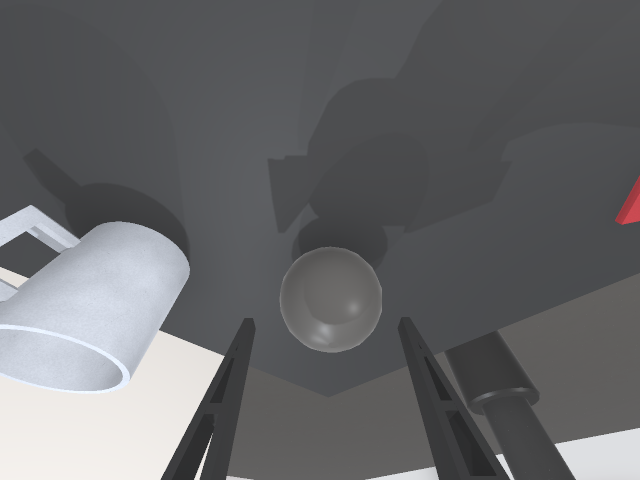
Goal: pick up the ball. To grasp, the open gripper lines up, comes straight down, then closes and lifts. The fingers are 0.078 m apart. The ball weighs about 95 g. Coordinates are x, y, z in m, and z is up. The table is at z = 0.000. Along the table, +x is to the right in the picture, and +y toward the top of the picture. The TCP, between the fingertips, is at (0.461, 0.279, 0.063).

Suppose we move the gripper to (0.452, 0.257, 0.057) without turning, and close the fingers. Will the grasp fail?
Yes

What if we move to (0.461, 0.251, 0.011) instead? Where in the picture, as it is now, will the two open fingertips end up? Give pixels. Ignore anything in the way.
(273, 286) and (374, 285)

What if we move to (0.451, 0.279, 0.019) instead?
(252, 266) and (367, 266)
